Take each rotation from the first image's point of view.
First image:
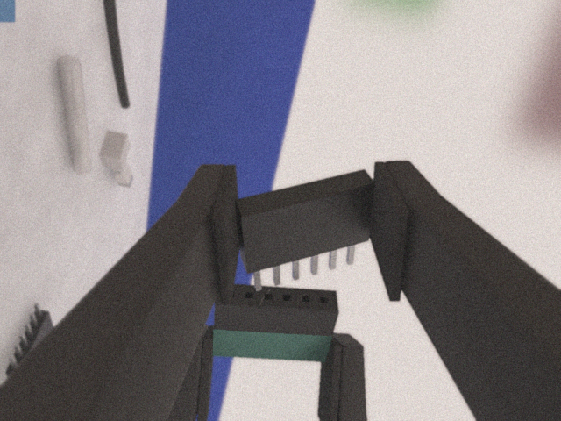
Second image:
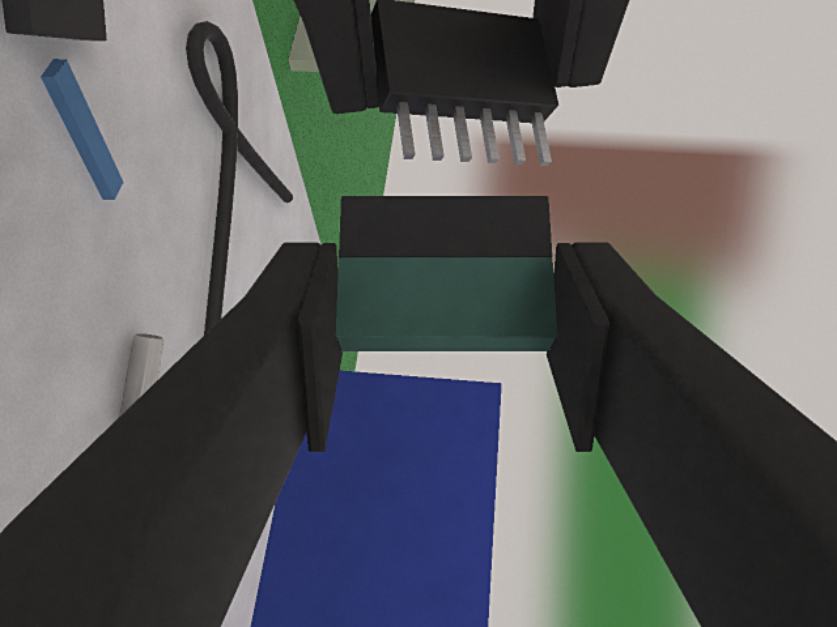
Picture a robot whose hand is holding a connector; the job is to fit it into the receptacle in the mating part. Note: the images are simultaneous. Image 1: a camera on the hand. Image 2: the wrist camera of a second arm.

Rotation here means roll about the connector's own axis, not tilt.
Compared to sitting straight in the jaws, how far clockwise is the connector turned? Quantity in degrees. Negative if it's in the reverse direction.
-19
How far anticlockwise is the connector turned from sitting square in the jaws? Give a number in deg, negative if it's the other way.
19
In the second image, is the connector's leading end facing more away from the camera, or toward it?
Toward
